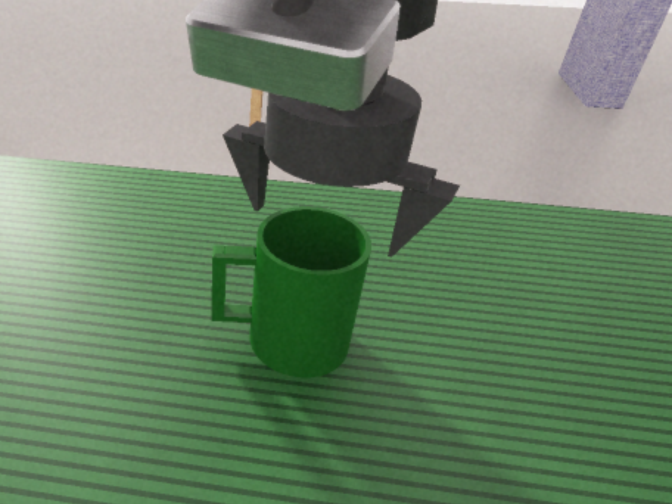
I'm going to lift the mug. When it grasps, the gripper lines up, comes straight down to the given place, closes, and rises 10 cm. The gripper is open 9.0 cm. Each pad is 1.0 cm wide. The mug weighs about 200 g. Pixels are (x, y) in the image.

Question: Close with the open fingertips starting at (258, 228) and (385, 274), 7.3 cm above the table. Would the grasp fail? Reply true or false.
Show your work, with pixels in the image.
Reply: Way in: clear.
The fingers overlap it by 1.8 cm from their tips.
Width at the pads: 6.8 cm
Once gripped, the pads press on it about 10° from head-on.
Weight: about 200 g
Center of mass: (295, 298), 1.7 cm horizontally from the middle of where it's gripped
The pads can hold that.
Answer: false
